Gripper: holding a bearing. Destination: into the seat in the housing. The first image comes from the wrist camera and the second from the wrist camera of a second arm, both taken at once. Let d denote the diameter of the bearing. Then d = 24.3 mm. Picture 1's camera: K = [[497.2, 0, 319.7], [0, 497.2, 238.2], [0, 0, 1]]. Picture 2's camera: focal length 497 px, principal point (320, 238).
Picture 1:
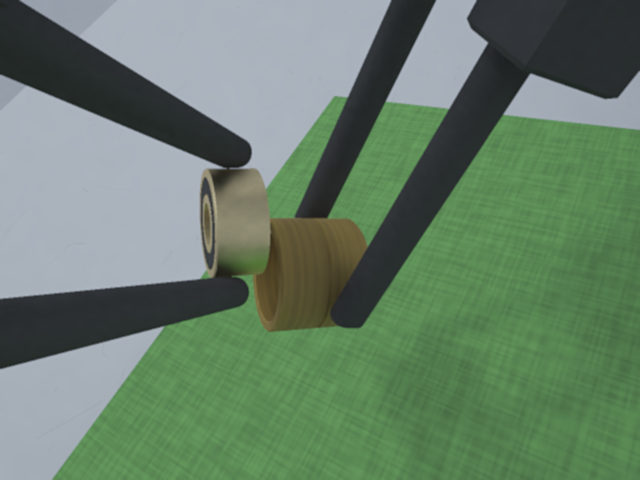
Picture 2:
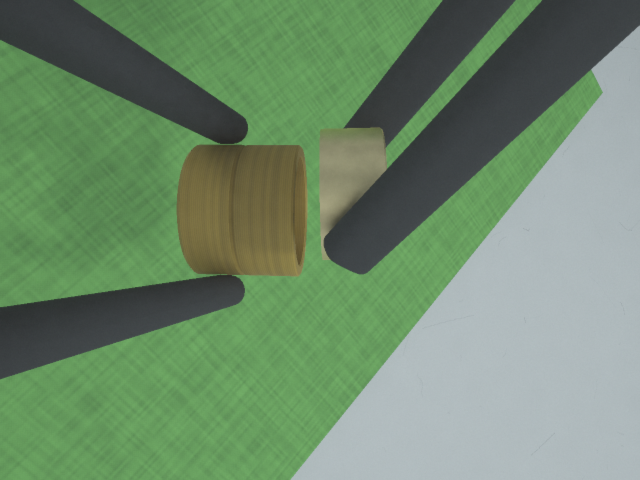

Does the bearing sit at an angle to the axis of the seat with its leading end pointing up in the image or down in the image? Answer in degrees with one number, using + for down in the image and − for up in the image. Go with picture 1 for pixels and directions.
-3
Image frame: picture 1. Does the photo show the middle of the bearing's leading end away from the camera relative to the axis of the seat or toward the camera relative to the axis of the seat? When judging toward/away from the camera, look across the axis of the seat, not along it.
Toward
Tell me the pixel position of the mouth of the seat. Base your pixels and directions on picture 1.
(265, 274)
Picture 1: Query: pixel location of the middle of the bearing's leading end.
(255, 221)
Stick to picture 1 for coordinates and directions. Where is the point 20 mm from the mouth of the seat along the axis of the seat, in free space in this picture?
(187, 278)
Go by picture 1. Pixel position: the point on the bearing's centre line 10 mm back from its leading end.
(211, 223)
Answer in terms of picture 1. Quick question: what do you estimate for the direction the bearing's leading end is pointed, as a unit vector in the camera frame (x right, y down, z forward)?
[0.93, -0.06, 0.36]
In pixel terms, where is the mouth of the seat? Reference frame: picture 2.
(301, 211)
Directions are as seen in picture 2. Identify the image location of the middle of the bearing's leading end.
(322, 195)
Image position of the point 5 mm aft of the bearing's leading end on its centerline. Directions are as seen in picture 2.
(348, 194)
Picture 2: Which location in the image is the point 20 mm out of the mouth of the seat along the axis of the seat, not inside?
(389, 212)
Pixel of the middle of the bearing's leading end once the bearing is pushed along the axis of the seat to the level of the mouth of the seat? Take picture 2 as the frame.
(289, 194)
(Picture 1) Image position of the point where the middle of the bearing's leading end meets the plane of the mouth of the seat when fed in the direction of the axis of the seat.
(281, 221)
